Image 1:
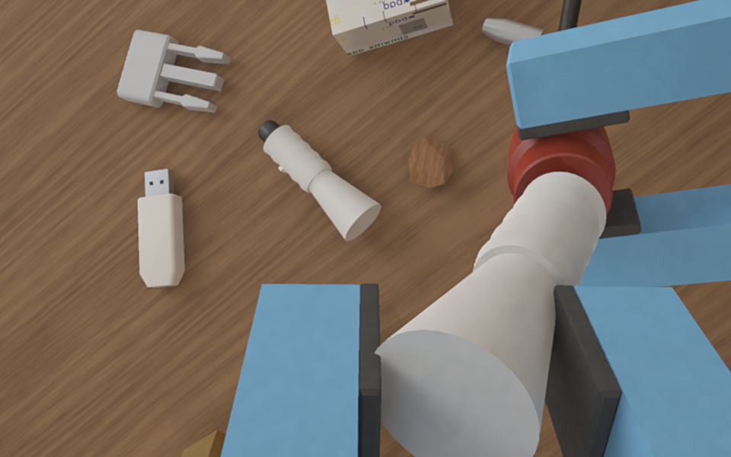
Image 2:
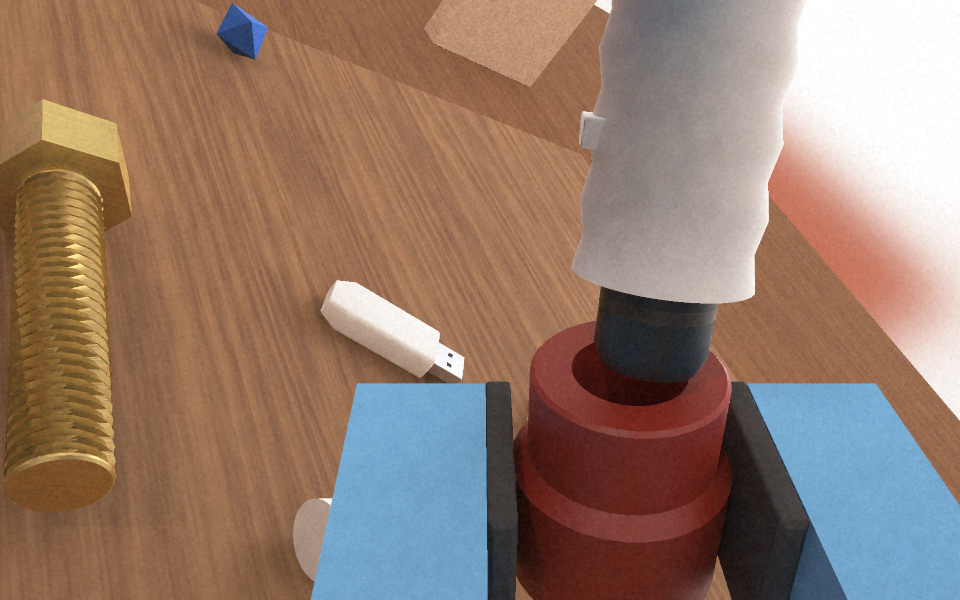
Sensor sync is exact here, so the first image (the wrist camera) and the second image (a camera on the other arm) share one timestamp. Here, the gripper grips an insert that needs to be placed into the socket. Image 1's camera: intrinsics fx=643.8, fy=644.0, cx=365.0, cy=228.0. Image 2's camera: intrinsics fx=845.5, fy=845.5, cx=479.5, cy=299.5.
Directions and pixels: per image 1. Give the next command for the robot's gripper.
Swing the insert's rear end 15° right and 5° to the far side, pivoting on its leading end. Shift the insert 1.7 mm left and 1.2 mm to the far side. Then guide it straight in.
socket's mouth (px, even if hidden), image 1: (562, 198)
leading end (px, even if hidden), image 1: (572, 195)
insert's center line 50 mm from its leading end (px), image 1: (478, 355)
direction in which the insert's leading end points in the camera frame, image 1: [0.47, -0.42, 0.78]
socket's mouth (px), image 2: (629, 370)
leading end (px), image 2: (647, 364)
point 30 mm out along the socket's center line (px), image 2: (668, 20)
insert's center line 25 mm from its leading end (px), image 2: (695, 61)
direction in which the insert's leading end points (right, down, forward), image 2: [-0.09, 0.95, 0.28]
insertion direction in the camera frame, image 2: [0.00, 0.86, 0.51]
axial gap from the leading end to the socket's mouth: 1.8 mm
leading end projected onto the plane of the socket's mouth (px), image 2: (645, 382)
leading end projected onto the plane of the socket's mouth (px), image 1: (571, 191)
